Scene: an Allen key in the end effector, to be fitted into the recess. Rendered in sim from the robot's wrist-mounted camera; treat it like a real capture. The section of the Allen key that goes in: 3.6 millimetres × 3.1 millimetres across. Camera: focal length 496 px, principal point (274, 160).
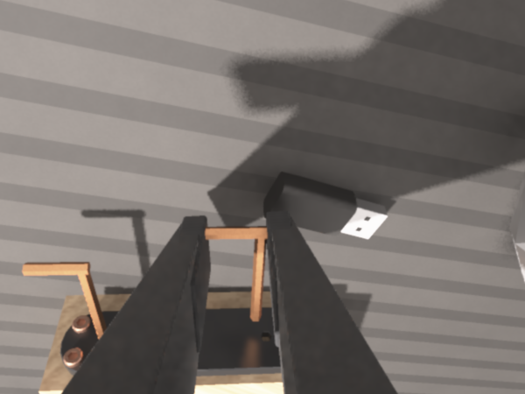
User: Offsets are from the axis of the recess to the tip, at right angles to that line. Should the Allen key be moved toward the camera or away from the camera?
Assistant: toward the camera
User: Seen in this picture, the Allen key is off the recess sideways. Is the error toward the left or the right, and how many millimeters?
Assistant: Toward the left, 4.2 mm
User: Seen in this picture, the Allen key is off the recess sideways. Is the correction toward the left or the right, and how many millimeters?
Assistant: Toward the right, 4.2 mm
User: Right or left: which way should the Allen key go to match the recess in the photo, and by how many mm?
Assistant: Right, 4.2 mm
